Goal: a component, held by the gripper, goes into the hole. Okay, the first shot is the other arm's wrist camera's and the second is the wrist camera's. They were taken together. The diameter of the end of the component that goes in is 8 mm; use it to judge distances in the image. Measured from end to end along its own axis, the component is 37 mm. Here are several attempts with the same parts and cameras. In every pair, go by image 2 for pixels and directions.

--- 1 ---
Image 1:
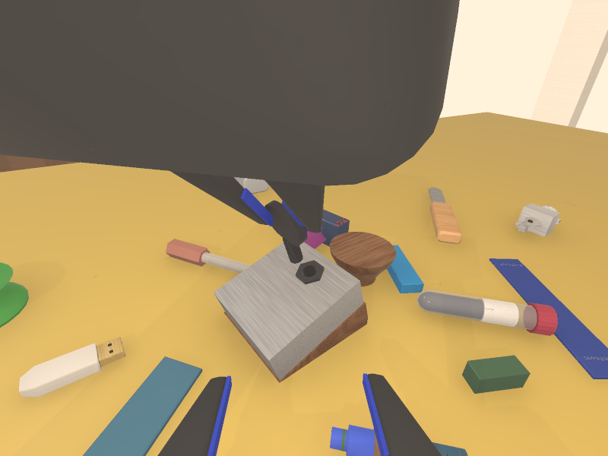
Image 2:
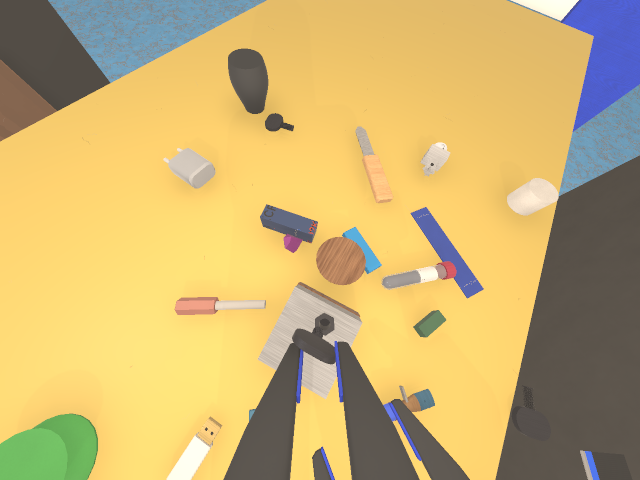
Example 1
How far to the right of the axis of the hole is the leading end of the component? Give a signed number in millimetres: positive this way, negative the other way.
-4.3
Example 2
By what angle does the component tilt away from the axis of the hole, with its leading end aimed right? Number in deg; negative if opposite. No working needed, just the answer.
0
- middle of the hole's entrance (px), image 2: [324, 324]
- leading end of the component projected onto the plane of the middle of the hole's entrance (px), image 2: [318, 327]
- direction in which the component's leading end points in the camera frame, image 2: [0.05, 0.12, 0.99]

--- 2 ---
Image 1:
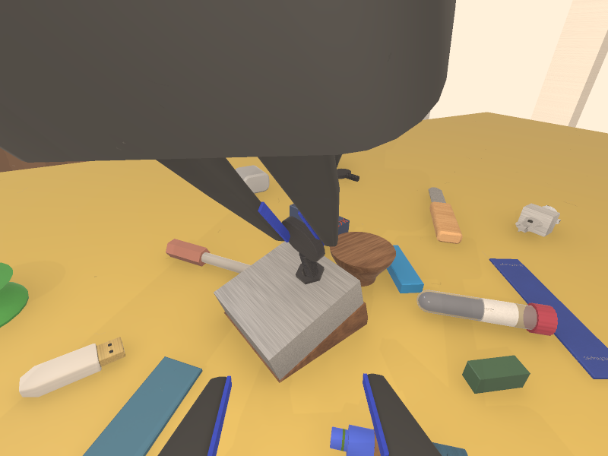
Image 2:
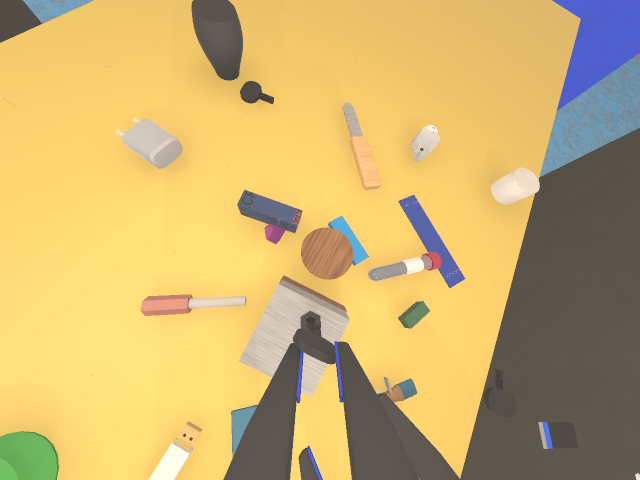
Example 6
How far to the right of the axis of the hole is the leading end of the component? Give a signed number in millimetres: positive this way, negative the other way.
3.2
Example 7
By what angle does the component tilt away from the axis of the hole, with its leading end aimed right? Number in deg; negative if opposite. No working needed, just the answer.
0
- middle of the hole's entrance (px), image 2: [310, 323]
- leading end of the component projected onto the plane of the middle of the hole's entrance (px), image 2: [315, 327]
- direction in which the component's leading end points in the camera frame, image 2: [-0.04, 0.02, 1.00]

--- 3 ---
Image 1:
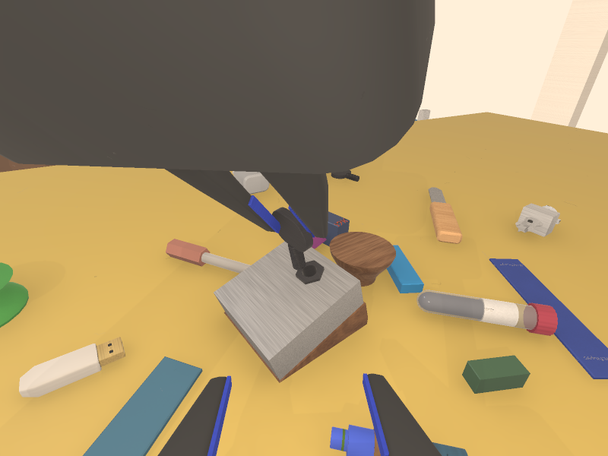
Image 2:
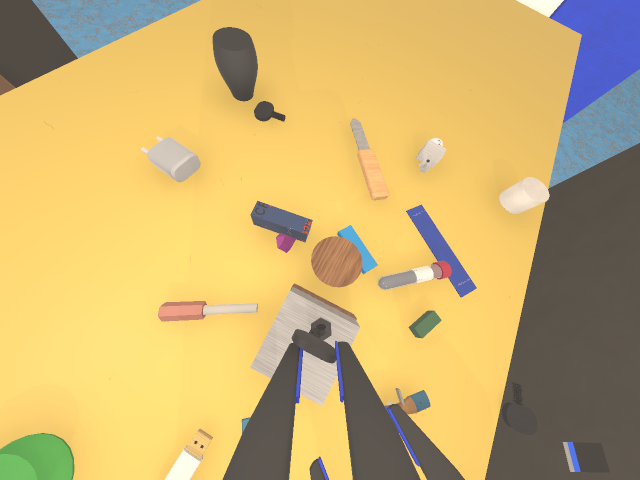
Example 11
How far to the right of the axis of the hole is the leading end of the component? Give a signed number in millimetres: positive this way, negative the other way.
-5.1
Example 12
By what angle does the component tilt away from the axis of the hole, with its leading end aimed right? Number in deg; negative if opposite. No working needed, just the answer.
-2
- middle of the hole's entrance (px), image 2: [321, 329]
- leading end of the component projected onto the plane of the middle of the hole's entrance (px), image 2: [314, 331]
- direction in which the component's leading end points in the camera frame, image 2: [-0.04, 0.16, 0.99]

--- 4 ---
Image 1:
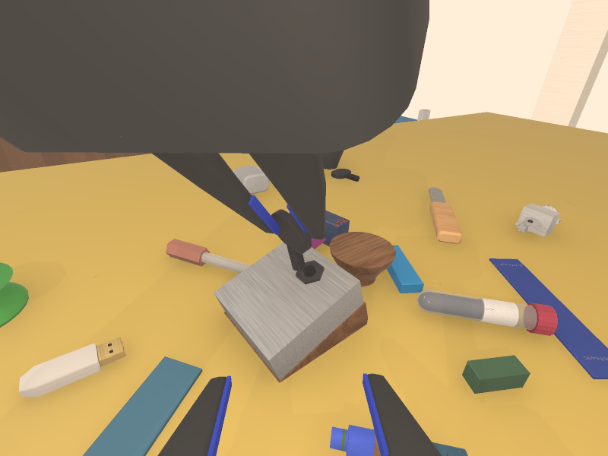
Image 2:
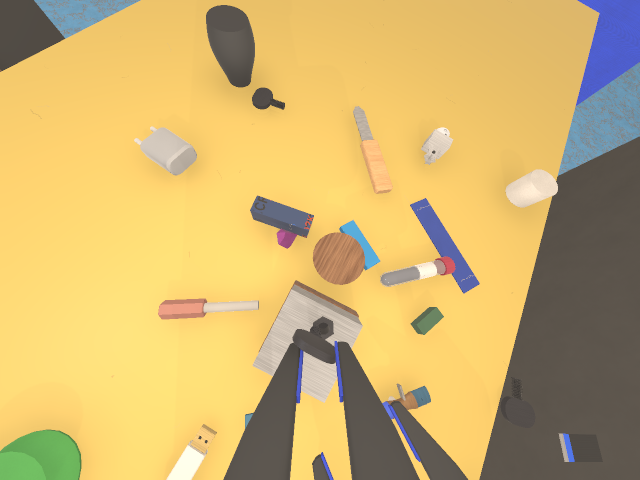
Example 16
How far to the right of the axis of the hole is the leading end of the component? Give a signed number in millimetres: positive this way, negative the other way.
-6.2
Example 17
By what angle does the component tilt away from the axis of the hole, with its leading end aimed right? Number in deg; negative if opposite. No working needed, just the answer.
-1
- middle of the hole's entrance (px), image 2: [323, 328]
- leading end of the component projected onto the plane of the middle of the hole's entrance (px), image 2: [315, 329]
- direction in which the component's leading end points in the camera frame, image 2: [-0.03, 0.09, 1.00]
